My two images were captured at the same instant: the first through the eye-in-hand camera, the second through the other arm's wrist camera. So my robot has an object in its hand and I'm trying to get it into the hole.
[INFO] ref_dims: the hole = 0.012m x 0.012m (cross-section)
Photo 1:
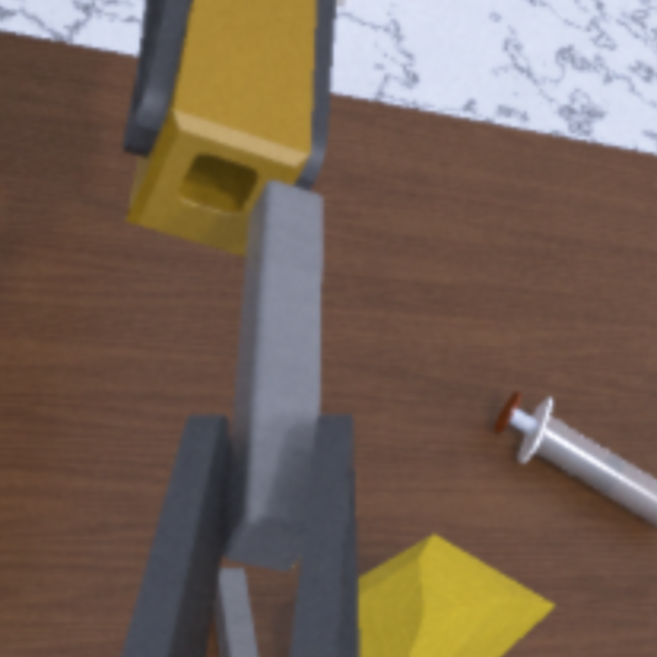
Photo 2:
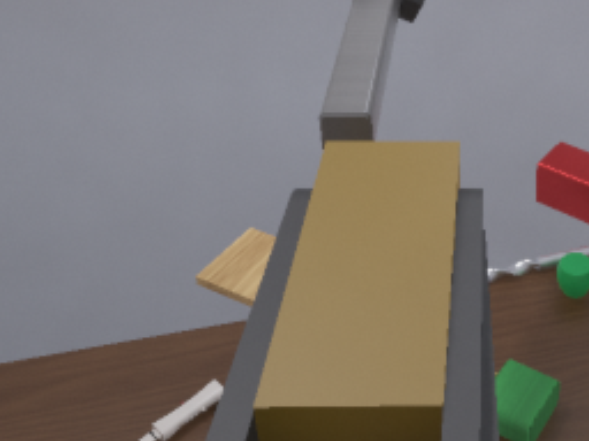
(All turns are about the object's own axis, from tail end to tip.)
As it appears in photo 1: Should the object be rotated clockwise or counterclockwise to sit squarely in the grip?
Counterclockwise
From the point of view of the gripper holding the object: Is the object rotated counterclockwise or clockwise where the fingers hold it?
Clockwise
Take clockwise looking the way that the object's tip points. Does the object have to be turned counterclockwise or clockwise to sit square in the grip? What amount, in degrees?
Counterclockwise, 25°
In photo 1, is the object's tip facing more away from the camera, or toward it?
Away
